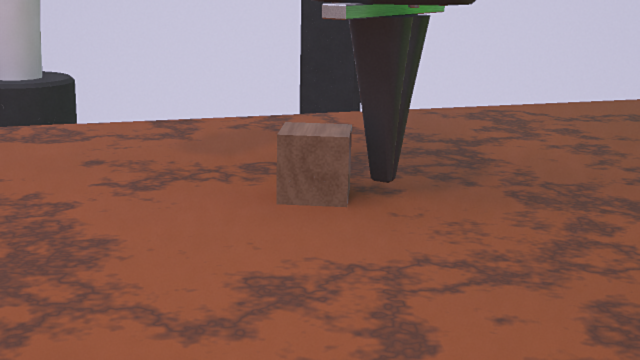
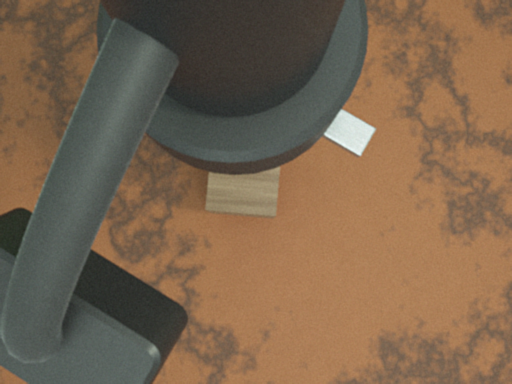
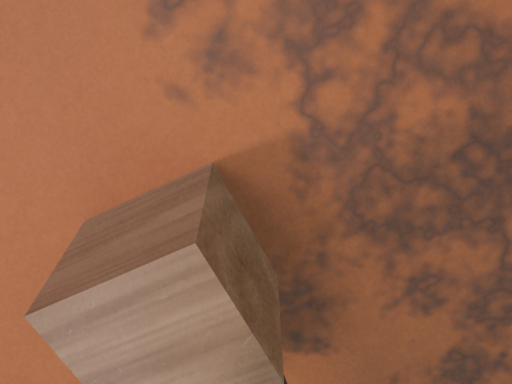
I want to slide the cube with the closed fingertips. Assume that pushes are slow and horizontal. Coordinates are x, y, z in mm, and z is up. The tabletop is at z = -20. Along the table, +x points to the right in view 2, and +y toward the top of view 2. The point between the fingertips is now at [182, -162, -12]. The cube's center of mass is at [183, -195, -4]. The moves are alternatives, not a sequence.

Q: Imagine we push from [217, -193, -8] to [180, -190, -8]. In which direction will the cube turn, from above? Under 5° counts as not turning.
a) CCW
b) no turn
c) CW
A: a

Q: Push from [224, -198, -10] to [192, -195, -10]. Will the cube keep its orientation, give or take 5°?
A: Yes.

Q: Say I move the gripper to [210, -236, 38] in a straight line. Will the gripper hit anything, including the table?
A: Yes

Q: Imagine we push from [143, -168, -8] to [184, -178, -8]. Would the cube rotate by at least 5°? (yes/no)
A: yes

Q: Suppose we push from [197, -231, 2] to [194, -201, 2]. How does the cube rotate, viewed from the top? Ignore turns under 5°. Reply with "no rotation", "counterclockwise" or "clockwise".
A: counterclockwise

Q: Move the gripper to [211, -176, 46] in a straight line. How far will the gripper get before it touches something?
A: All the way

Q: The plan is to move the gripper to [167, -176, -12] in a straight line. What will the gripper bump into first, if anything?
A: The cube

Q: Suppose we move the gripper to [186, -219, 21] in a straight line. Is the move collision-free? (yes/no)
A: no

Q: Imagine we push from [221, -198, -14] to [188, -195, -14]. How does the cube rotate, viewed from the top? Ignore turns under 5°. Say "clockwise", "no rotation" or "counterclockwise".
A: no rotation
